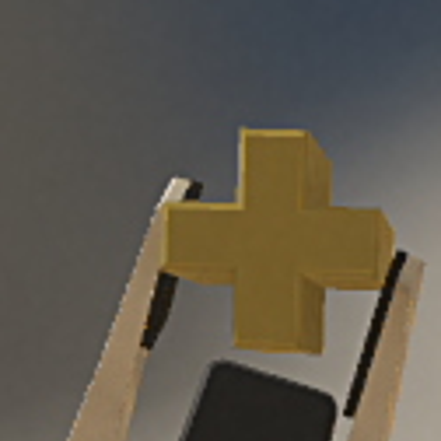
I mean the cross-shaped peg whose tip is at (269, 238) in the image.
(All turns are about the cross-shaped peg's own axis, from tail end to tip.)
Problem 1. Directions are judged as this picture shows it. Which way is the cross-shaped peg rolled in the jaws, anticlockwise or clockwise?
Anticlockwise

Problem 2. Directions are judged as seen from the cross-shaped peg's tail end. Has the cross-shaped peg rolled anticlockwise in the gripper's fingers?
No

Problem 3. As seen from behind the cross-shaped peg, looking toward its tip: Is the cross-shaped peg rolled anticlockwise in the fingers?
No

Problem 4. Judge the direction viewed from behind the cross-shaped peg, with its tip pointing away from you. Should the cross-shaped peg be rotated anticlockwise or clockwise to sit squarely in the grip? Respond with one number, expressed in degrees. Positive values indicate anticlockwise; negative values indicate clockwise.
+16
